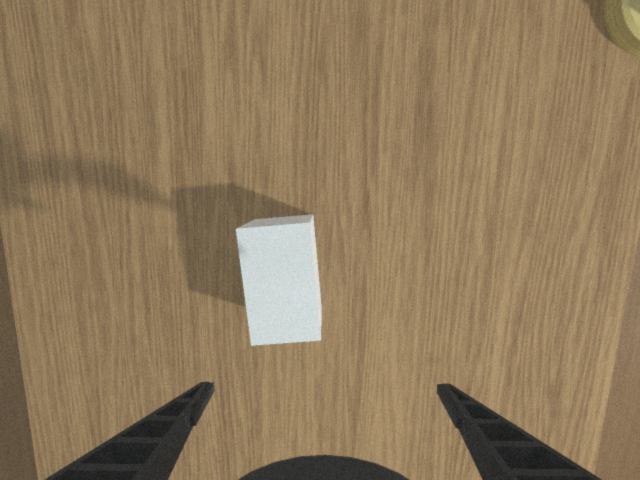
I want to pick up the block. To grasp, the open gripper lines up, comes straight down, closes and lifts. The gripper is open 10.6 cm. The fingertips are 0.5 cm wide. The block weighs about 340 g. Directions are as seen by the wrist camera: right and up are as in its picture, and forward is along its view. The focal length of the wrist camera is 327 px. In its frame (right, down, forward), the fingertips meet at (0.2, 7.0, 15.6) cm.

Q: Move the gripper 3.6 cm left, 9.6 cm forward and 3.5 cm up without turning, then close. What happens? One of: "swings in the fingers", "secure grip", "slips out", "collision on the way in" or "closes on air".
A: closes on air
